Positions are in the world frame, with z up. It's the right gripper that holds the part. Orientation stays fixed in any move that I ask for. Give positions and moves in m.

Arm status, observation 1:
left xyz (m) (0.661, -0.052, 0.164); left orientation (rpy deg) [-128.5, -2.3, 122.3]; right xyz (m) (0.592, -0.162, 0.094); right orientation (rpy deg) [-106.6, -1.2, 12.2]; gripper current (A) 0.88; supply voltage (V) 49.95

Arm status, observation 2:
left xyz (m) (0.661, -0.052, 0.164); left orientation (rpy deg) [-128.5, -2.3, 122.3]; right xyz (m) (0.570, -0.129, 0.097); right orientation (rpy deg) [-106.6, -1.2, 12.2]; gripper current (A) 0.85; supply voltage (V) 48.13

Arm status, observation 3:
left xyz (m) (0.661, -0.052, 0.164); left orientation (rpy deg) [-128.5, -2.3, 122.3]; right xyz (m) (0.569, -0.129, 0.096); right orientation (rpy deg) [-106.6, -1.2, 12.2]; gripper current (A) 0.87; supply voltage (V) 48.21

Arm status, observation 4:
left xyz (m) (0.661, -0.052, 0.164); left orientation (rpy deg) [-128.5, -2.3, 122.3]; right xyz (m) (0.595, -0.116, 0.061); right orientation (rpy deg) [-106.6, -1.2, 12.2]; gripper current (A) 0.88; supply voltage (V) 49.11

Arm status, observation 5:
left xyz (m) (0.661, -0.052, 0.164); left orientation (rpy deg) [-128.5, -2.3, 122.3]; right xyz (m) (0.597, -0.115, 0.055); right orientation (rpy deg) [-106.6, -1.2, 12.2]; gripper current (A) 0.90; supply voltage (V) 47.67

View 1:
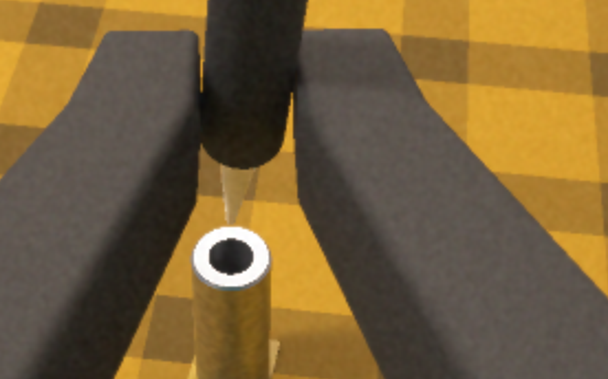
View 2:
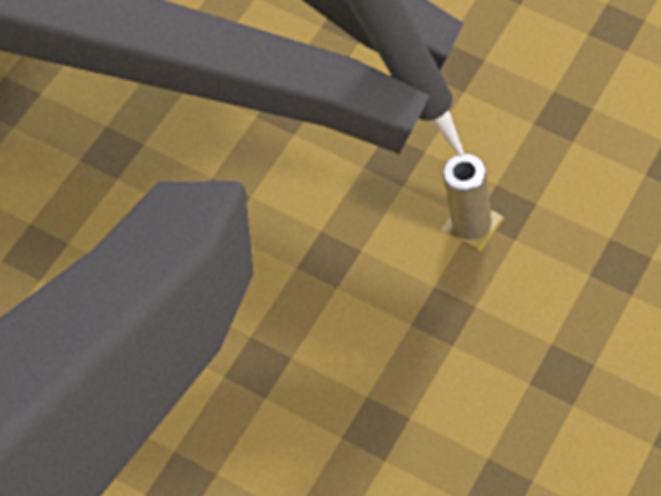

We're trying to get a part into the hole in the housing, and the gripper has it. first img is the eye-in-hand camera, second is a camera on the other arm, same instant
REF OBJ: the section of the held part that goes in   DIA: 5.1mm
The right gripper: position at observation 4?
(0.595, -0.116, 0.061)
